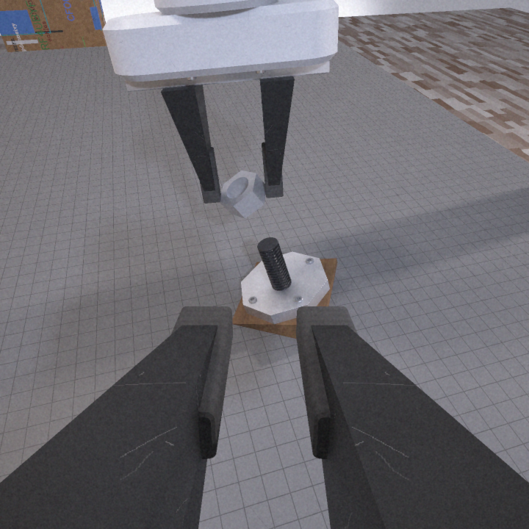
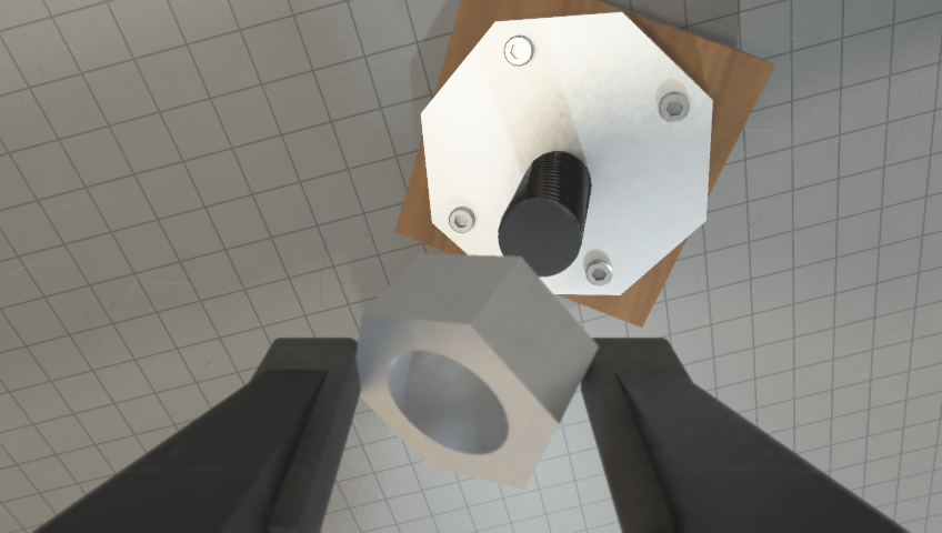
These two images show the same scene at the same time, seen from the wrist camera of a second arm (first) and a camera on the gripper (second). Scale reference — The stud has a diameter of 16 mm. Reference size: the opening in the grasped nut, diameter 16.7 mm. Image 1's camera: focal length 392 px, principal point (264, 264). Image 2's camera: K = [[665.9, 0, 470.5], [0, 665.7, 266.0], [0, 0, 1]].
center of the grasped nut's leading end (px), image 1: (249, 200)
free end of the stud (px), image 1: (267, 243)
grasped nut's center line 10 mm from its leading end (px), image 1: (240, 191)
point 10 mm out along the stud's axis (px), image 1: (263, 232)
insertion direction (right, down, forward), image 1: [0.28, 0.75, 0.60]
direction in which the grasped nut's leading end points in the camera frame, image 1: [0.52, 0.49, 0.70]
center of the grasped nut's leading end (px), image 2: (494, 334)
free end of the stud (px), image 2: (538, 239)
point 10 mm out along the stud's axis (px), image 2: (532, 259)
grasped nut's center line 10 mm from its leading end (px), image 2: (459, 384)
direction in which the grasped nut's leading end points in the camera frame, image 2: [0.46, -0.55, 0.70]
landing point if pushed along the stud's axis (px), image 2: (529, 241)
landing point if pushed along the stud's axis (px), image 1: (265, 244)
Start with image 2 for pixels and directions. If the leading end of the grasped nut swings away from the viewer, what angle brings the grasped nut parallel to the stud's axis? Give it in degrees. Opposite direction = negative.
18
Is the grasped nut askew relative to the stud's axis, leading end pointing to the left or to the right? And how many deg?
right, 11°
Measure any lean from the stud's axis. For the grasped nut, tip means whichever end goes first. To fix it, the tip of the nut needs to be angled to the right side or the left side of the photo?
It needs to be angled to the left side.
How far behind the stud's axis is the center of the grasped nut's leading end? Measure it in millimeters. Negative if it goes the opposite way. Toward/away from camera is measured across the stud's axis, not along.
0.9
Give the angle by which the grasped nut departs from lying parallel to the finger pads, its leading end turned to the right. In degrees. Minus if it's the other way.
27
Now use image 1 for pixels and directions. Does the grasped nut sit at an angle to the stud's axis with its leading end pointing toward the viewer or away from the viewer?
away
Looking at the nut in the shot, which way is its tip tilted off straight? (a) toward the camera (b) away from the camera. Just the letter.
b
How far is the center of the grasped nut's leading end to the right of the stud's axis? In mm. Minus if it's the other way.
-1.8
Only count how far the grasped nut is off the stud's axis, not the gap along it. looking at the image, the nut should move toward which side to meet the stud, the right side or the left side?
the right side
